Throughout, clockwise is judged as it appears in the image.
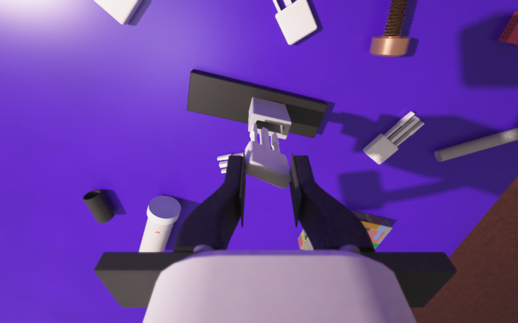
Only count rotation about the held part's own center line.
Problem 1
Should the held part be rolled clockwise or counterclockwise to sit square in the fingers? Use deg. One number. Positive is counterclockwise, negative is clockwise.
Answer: 28

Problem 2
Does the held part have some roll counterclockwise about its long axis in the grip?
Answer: no
